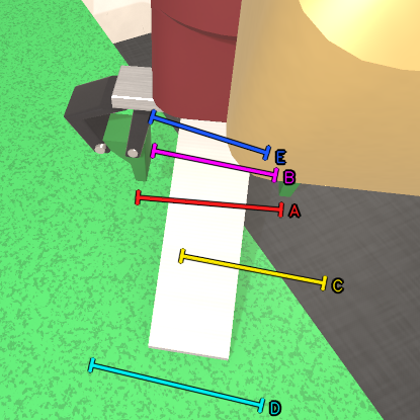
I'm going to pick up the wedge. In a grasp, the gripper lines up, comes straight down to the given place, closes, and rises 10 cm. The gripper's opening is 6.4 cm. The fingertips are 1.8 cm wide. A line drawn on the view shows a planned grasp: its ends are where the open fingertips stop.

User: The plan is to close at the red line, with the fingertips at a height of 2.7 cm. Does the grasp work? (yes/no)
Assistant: yes
